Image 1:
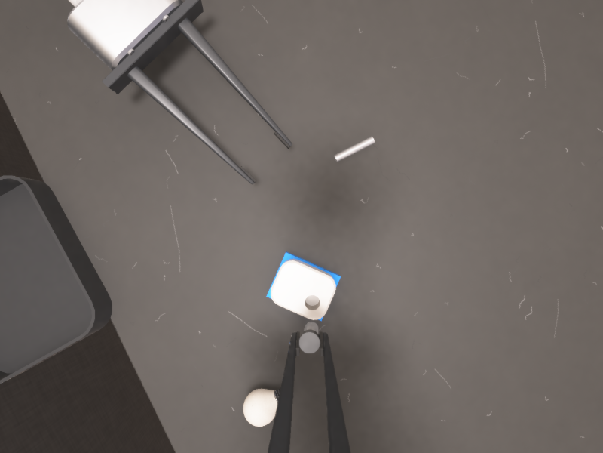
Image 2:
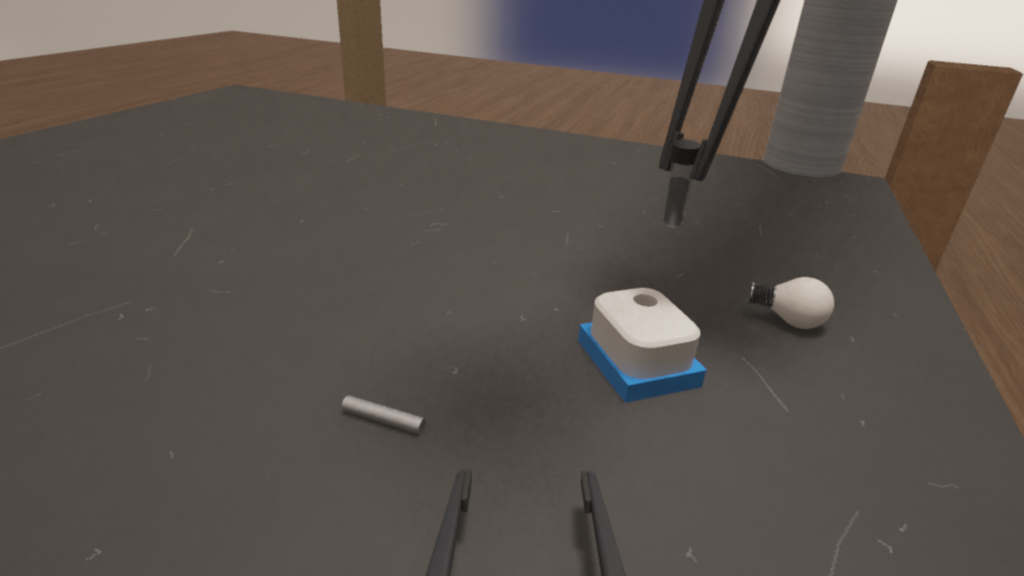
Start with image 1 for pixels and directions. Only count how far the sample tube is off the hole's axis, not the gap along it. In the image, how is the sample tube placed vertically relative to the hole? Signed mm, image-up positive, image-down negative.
-9.2 mm
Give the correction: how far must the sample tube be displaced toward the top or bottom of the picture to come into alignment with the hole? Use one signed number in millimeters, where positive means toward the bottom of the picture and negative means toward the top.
-9.2 mm
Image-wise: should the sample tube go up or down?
Up
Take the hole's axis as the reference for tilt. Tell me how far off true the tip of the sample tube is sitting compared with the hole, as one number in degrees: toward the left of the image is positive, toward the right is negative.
-2°
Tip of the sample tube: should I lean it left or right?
Left.
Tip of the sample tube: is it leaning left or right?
Right.
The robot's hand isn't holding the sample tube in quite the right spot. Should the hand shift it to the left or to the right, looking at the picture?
It should shift it to the right.
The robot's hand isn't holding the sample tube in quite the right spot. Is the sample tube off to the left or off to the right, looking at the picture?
It's off to the left.
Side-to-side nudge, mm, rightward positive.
0.8 mm
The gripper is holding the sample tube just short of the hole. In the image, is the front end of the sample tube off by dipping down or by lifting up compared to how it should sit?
down
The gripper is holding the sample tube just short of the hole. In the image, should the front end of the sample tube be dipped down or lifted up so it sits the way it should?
up
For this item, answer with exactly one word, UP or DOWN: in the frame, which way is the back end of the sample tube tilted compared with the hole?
UP
